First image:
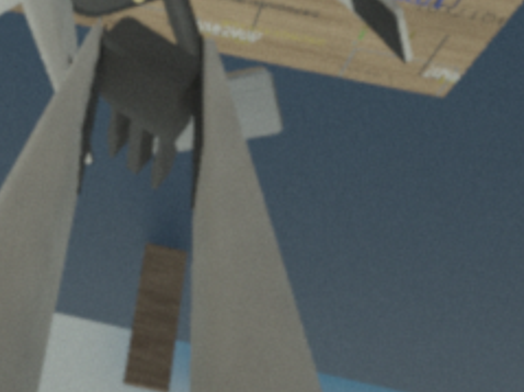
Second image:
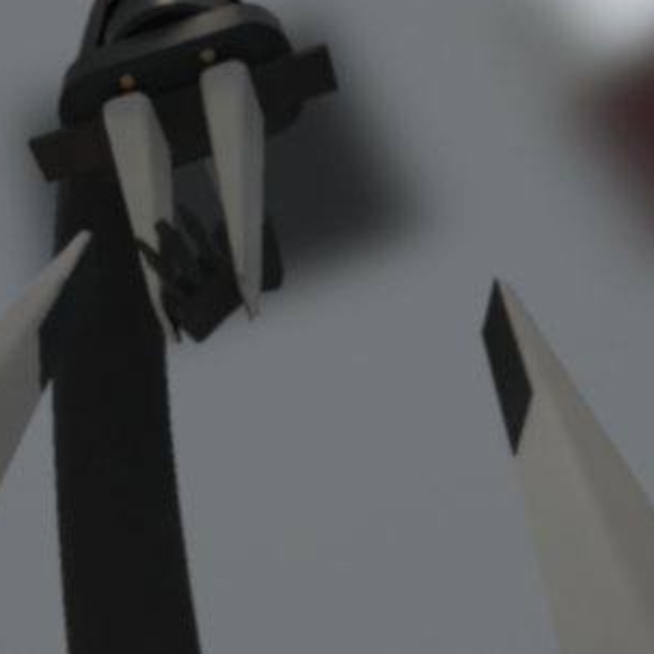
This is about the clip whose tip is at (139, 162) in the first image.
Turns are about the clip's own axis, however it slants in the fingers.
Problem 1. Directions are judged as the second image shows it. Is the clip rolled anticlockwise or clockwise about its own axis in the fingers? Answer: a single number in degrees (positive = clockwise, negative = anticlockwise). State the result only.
-31
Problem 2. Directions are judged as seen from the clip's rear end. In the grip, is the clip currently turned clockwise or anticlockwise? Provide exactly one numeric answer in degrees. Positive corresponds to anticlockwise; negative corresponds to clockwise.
-31
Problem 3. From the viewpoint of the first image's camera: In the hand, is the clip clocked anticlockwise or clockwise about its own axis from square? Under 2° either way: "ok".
Clockwise
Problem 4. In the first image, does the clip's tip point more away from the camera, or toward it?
Away
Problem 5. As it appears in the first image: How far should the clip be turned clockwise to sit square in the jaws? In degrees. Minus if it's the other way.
-31
